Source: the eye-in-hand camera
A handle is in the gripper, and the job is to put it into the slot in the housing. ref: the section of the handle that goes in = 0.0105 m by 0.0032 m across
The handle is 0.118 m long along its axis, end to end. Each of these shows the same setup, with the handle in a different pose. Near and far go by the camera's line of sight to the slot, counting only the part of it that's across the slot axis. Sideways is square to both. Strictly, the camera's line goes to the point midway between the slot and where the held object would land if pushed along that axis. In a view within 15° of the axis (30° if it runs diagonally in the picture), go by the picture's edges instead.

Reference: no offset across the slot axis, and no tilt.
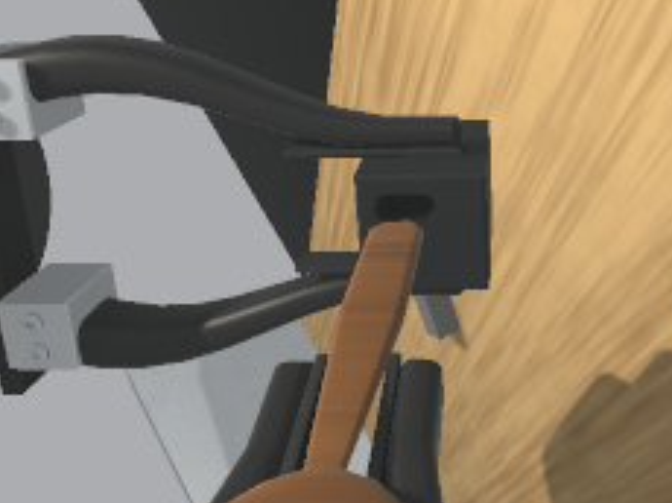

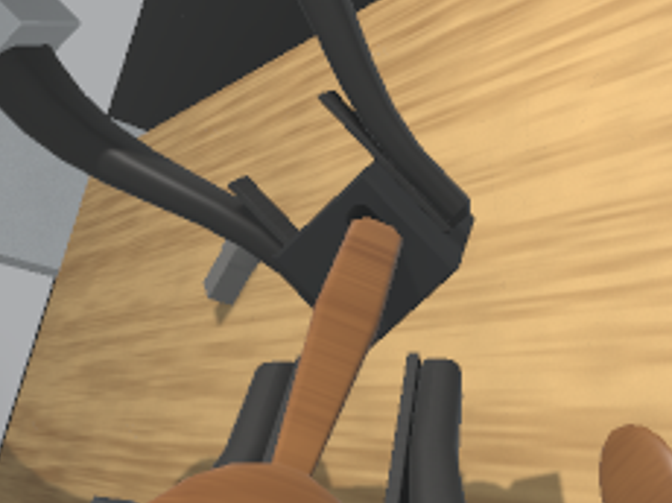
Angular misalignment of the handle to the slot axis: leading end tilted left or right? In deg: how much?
3° left
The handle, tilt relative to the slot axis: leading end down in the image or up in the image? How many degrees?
7° up
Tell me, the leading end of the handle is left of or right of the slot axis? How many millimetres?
1.5 mm right
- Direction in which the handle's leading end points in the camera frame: [0.00, -0.31, 0.95]
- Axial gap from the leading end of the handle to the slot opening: 1.2 mm

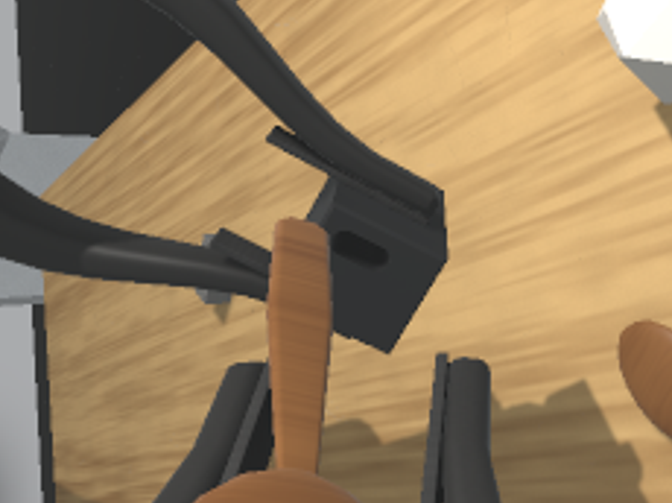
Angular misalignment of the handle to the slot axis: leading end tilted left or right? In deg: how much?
6° left
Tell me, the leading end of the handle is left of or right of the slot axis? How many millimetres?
12.5 mm left
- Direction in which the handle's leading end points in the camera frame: [-0.20, -0.33, 0.92]
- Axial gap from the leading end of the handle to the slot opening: 9.1 mm

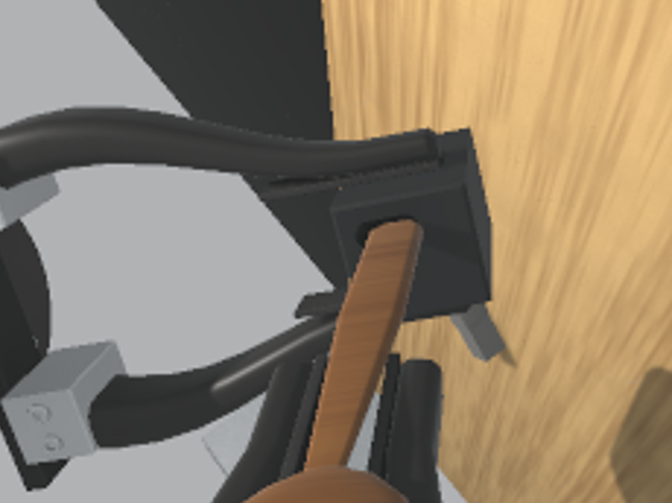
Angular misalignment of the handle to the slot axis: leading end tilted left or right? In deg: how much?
0°
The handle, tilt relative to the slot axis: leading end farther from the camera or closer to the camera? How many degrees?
1° closer
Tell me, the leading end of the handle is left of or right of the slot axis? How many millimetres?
1.8 mm right
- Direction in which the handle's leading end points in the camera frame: [0.00, -0.31, 0.95]
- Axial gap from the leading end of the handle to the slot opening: 0.8 mm

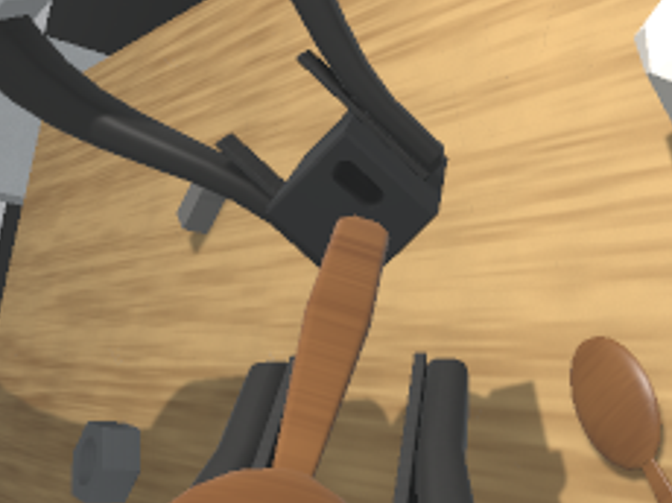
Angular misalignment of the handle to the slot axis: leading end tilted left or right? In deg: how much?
2° left
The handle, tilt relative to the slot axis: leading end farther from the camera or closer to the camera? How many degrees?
1° closer
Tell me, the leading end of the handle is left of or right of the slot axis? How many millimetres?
4.4 mm right
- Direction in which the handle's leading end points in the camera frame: [-0.04, -0.33, 0.94]
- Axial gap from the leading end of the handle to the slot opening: 18.3 mm

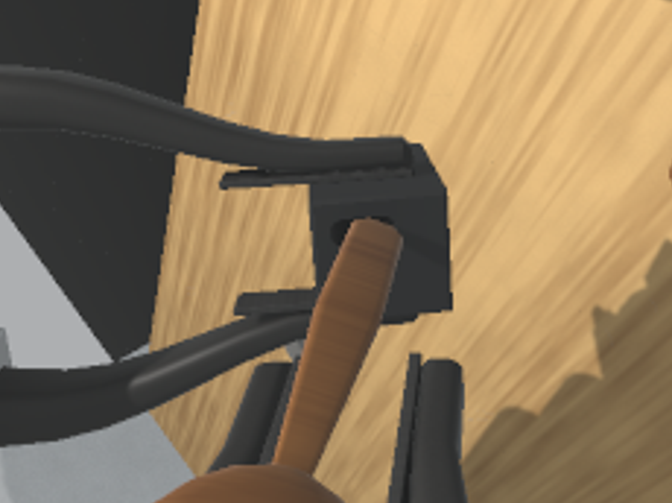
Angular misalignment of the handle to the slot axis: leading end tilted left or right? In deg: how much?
13° right
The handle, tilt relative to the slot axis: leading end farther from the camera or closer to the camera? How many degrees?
1° closer
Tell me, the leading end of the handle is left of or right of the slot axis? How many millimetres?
3.3 mm right
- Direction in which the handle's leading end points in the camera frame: [0.00, -0.31, 0.95]
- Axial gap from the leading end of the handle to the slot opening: 1.2 mm

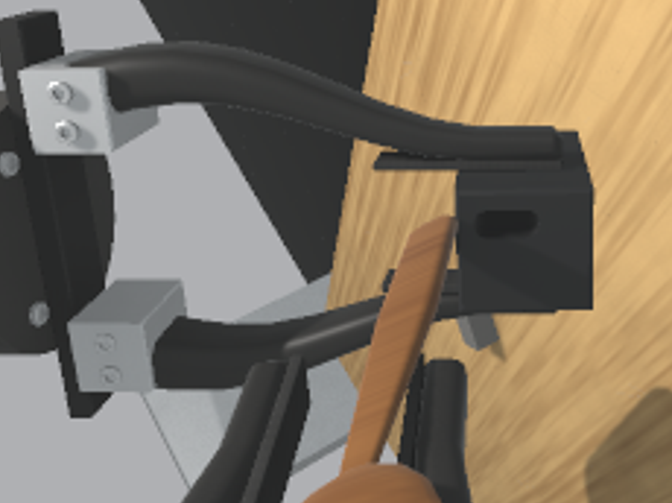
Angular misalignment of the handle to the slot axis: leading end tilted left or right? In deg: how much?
3° right
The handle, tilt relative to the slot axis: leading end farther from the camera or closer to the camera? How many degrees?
1° closer
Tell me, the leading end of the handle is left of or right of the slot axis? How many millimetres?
13.8 mm left
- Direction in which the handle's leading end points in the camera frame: [0.04, -0.32, 0.95]
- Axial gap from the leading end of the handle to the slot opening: 0.3 mm

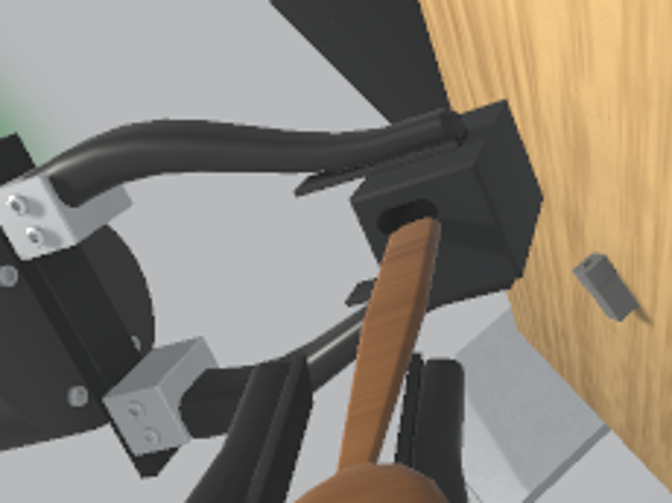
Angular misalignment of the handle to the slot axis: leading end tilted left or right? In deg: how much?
6° left
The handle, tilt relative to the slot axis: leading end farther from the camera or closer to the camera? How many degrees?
6° farther
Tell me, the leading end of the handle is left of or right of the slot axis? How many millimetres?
2.5 mm right
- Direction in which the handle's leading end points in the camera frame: [0.00, -0.31, 0.95]
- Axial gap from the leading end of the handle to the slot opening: 0.6 mm
